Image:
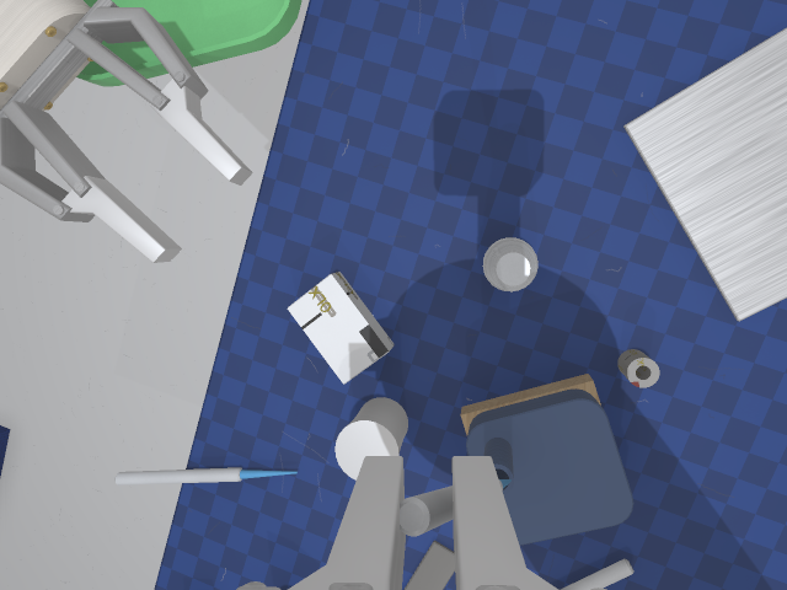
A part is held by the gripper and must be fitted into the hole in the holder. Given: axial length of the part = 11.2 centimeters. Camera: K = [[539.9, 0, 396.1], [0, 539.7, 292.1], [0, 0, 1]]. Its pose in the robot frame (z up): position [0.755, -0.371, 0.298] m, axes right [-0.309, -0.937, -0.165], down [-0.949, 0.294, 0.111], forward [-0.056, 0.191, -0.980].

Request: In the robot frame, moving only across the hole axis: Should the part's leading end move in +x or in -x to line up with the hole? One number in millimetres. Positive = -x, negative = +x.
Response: -1
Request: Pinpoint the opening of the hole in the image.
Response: (497, 480)
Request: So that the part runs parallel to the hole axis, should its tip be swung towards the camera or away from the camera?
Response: Towards
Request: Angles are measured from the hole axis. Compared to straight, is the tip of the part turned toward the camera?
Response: No
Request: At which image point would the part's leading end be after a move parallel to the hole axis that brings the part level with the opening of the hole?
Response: (510, 480)
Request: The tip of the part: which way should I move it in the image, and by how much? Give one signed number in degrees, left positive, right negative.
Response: 11°
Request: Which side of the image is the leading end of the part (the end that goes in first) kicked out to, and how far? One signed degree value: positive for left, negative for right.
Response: -11°
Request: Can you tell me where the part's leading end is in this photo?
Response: (510, 480)
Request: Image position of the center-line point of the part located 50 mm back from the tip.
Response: (480, 491)
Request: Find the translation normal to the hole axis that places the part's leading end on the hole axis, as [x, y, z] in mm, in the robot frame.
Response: [1.2, 4.6, -0.1]
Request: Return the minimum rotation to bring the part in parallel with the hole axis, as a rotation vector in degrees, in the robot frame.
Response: [6, -19, -1]
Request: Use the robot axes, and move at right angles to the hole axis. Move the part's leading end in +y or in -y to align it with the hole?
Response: +y
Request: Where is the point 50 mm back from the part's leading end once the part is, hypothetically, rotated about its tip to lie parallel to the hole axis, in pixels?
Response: (512, 542)
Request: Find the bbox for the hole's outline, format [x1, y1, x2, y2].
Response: [486, 468, 509, 491]
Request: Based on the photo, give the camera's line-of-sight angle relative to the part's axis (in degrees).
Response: 11°
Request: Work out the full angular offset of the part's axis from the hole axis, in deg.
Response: 20°
